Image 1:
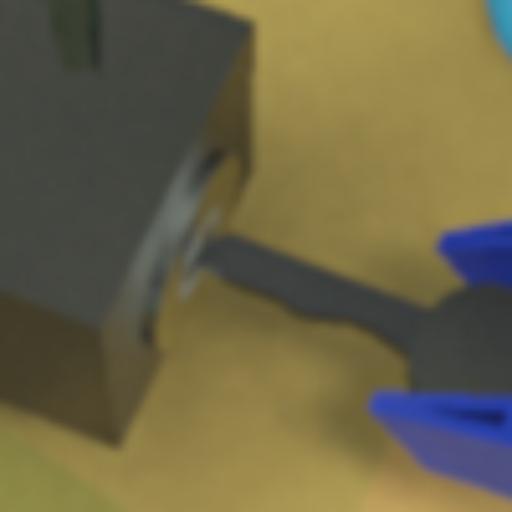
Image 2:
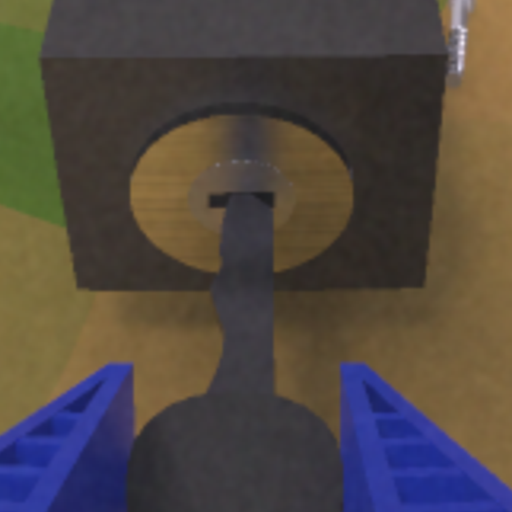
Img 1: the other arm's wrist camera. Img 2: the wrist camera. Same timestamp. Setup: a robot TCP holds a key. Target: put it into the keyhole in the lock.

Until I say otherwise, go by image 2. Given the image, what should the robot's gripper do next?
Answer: It's lined up and straight, so guide it straight in.
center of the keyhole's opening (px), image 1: (199, 252)
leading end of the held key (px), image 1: (200, 253)
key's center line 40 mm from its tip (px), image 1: (457, 352)
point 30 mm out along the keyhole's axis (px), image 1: (390, 326)
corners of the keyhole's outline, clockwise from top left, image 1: (211, 222), (211, 231), (187, 283), (186, 274)
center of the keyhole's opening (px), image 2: (241, 200)
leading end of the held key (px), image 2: (241, 200)
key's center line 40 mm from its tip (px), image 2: (235, 443)
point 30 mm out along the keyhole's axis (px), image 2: (237, 373)
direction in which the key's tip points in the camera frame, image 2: [-0.01, -0.56, 0.83]
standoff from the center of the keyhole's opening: 0 mm
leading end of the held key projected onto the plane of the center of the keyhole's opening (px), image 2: (241, 200)
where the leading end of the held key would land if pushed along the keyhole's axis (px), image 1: (199, 252)
